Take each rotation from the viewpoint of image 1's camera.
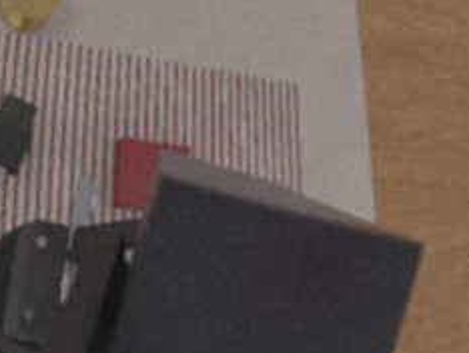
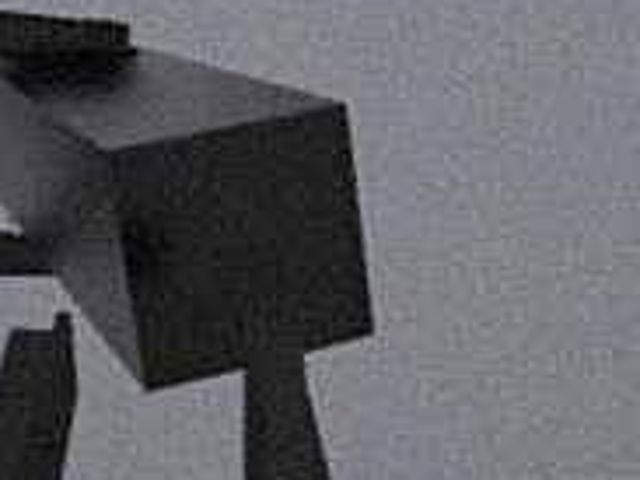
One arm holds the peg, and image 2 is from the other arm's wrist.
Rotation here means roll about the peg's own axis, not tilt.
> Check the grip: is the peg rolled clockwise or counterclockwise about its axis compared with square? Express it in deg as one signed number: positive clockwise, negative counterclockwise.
15.9

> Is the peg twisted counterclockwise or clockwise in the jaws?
clockwise

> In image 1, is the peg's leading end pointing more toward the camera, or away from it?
away
